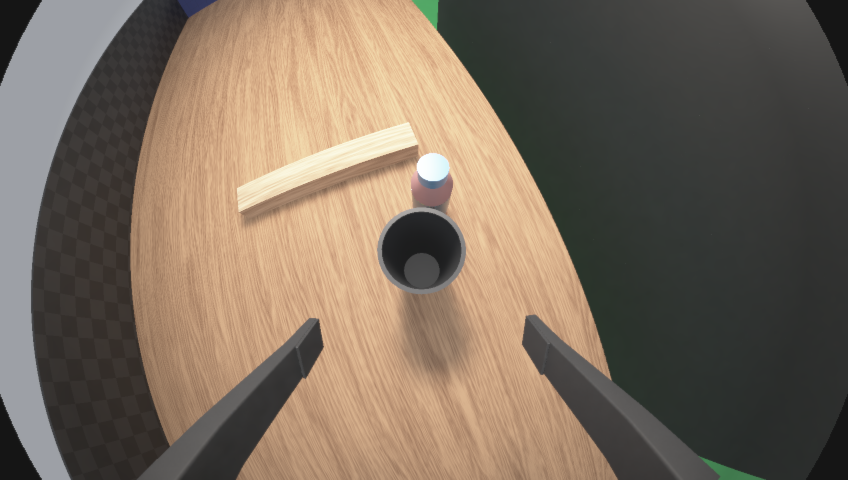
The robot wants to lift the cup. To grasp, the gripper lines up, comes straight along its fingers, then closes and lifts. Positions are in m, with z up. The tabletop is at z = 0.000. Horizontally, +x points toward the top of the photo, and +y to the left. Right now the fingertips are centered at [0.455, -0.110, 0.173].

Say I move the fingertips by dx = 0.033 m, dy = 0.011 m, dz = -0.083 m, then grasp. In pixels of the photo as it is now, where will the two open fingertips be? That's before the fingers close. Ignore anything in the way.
[345, 285] and [475, 284]

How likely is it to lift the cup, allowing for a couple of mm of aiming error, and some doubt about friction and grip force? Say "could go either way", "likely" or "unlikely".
unlikely
